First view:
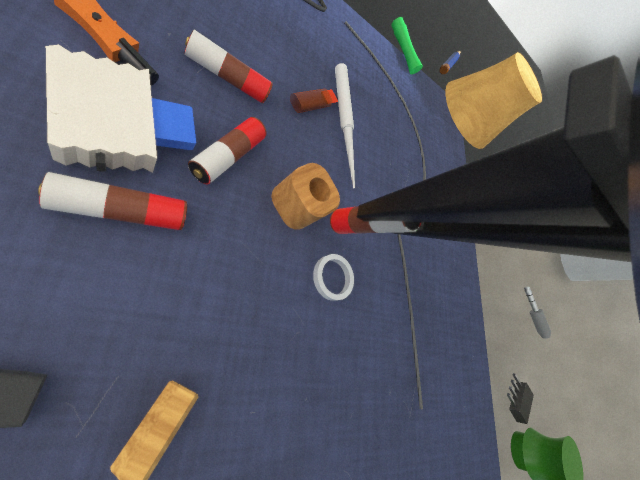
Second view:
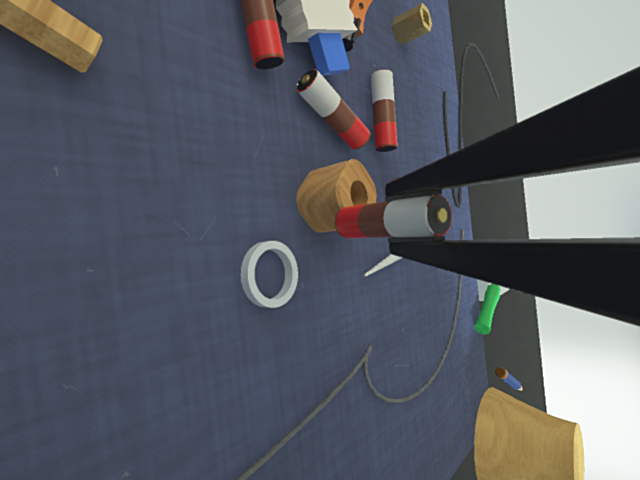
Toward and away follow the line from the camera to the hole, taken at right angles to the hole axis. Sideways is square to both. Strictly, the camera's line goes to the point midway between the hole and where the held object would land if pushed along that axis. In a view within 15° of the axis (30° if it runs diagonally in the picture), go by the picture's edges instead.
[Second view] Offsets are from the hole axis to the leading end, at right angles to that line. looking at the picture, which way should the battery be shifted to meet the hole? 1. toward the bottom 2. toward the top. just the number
2
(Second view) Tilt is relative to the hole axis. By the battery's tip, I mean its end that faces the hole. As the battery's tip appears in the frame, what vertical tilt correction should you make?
Tip tilted down
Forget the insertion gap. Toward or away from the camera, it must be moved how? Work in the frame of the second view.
Away from the camera
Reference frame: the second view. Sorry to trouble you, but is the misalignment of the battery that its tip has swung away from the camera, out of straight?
Yes
